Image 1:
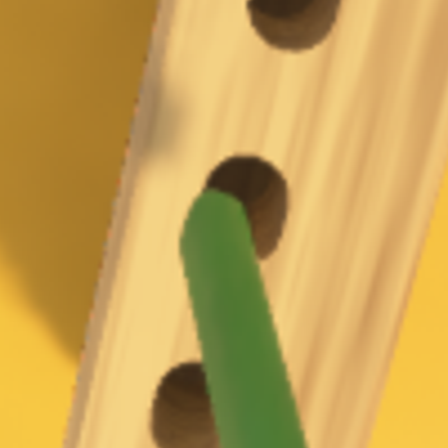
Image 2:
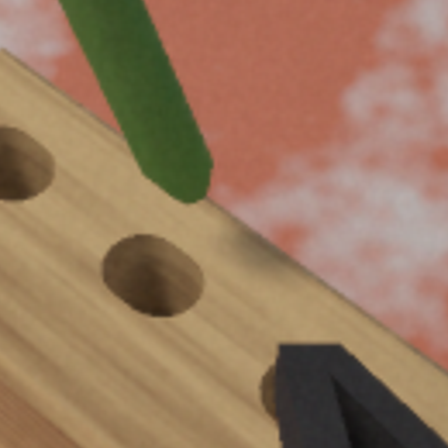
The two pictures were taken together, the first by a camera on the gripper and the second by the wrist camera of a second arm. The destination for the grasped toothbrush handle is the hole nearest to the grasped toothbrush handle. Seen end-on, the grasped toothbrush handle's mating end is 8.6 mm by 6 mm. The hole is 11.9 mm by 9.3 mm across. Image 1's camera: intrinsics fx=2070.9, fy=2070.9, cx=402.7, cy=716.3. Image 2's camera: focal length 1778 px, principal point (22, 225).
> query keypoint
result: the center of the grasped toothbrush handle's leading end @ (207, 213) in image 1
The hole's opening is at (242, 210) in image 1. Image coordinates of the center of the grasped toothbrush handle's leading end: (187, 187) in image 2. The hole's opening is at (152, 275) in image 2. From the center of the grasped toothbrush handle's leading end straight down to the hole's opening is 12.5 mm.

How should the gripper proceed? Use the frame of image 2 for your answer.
Swing the grasped toothbrush handle's rear end 17.5 deg right and 2.5 deg toward the camera, pivoting on its leading end. Move the grasped toothbrush handle 3.5 mm left and 2.4 mm toward the camera. Then guide it straight in.

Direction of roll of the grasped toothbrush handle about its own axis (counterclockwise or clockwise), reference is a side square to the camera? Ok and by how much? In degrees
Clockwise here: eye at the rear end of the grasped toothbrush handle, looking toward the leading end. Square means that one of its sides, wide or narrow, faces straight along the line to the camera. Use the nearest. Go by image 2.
counterclockwise, 27.6 deg
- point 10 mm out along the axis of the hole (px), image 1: (244, 229)
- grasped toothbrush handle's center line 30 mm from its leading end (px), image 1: (245, 370)
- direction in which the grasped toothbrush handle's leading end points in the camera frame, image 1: [-0.18, -0.65, 0.74]
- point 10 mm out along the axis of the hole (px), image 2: (152, 220)
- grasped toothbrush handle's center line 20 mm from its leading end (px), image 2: (127, 57)
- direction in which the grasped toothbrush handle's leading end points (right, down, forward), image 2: [0.35, 0.61, 0.71]
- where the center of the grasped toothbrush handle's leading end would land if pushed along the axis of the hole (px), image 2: (185, 258)
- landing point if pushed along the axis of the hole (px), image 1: (207, 191)

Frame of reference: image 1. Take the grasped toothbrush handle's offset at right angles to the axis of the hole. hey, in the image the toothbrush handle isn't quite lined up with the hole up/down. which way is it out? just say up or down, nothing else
up

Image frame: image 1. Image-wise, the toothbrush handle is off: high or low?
High
